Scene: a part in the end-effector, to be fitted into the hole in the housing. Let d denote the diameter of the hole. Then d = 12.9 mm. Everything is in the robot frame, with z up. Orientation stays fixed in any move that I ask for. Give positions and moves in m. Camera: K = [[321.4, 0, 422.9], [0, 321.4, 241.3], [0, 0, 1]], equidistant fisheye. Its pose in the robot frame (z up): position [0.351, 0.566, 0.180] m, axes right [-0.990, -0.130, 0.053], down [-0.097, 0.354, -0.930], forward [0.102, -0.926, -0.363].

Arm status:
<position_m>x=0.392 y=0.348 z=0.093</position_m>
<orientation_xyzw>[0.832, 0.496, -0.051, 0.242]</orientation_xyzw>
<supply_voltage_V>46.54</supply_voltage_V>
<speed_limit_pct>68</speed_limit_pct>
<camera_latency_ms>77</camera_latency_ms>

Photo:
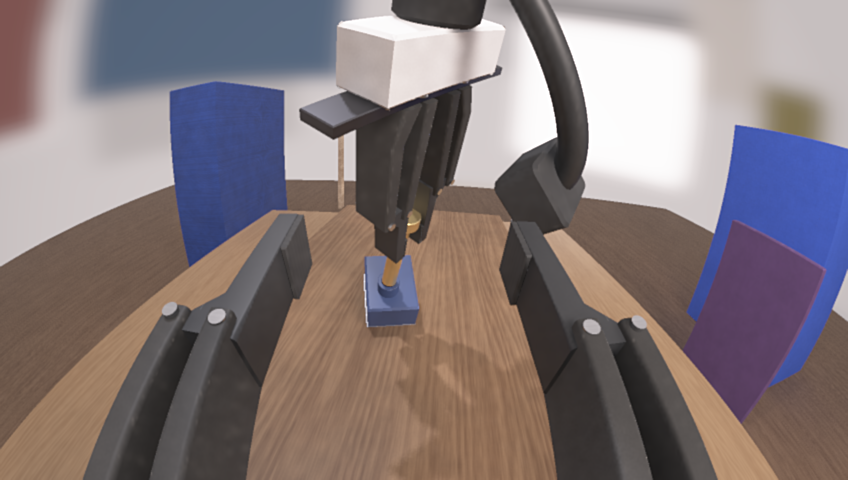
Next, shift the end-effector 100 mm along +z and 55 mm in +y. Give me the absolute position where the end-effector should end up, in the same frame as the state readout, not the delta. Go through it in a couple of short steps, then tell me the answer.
Now at x=0.392 y=0.348 z=0.093
Move by x=0.000 y=0.055 z=0.100
x: 0.392 + 0.000 = 0.392
y: 0.348 + 0.055 = 0.403
z: 0.093 + 0.100 = 0.193
So: x=0.392 y=0.403 z=0.193
